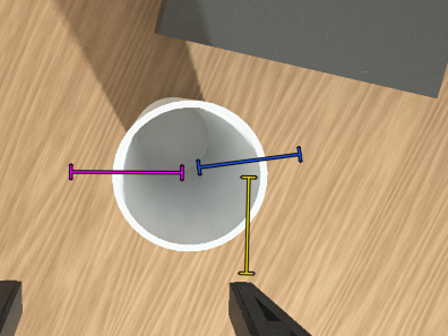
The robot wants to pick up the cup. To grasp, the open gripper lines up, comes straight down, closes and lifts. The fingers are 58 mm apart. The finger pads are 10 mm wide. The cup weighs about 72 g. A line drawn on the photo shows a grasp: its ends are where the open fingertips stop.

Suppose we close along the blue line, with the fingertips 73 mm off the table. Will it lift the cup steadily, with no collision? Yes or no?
Yes
